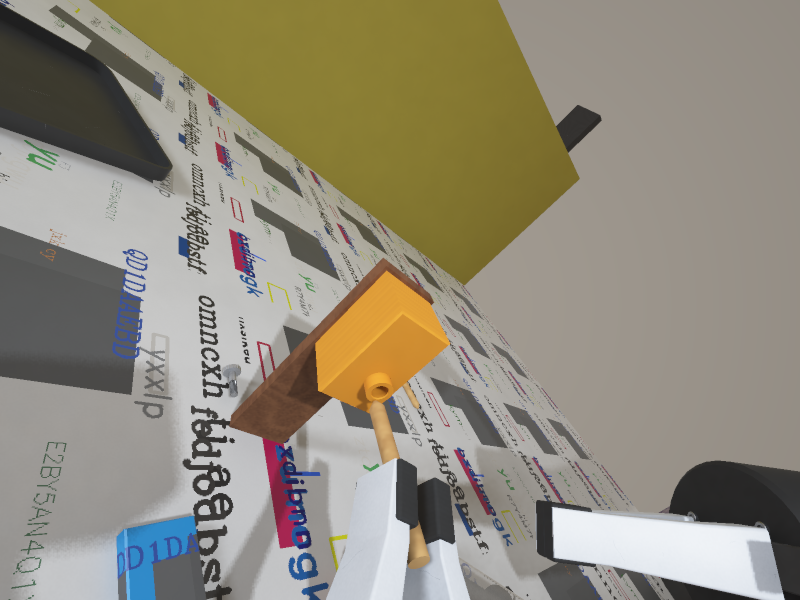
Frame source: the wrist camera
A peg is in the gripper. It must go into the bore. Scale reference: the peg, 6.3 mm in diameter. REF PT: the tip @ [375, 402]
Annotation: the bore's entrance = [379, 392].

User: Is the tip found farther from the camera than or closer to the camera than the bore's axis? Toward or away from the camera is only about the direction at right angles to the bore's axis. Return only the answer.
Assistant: Farther
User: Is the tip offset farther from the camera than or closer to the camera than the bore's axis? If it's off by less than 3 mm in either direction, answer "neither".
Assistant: Farther
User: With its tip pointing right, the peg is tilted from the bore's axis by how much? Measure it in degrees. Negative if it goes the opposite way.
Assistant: -2
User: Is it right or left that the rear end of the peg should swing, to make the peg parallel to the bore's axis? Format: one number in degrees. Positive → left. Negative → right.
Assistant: 2
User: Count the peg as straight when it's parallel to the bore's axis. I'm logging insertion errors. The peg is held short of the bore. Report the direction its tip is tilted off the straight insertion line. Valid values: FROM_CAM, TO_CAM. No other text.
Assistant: FROM_CAM
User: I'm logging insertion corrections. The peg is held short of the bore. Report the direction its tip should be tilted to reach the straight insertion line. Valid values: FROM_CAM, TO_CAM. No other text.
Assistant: TO_CAM
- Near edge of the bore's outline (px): [378, 387]
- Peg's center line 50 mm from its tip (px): [408, 524]
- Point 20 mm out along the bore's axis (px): [389, 434]
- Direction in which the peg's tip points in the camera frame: [-0.26, -0.51, 0.82]
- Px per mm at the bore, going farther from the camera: 1.7
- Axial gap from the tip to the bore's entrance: 0.9 mm
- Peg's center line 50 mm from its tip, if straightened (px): [403, 531]
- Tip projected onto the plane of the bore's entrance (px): [374, 400]
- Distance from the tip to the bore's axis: 4.7 mm
